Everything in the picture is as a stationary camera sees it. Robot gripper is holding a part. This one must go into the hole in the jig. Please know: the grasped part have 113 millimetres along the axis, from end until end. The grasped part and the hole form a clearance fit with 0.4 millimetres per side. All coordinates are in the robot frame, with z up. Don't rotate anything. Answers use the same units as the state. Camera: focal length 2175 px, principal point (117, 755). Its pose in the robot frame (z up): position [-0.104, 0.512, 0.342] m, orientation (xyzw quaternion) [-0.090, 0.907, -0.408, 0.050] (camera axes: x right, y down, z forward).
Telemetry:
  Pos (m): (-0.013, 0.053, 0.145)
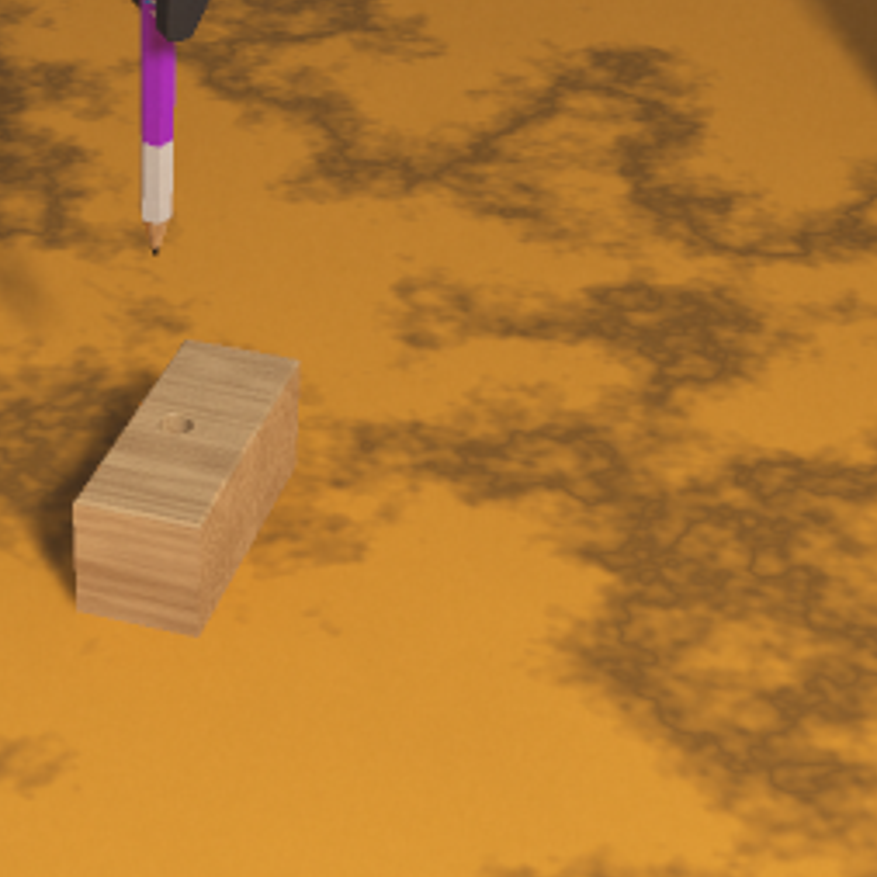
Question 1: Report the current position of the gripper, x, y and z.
(-0.013, 0.053, 0.145)
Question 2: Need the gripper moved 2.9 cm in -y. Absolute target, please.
(-0.013, 0.024, 0.145)
